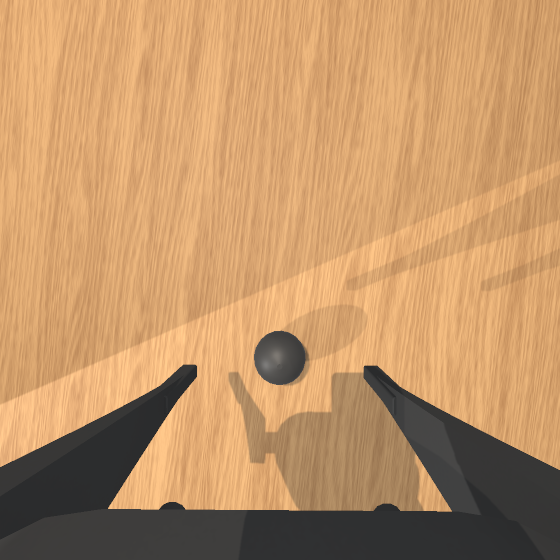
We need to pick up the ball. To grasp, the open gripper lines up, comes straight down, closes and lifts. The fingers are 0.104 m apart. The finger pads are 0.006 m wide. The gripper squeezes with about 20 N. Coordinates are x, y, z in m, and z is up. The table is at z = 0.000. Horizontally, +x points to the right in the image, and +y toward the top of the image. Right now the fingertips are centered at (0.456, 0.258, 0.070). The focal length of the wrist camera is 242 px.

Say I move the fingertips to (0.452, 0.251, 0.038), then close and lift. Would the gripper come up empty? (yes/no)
yes

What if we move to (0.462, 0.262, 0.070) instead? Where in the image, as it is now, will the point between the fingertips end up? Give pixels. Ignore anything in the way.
(289, 365)

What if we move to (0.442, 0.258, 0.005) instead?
(264, 342)

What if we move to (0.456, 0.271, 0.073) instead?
(280, 351)

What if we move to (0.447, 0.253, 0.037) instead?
(269, 361)

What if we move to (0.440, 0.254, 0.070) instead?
(255, 377)

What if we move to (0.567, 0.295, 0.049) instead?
(437, 307)

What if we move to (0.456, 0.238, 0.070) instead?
(280, 402)
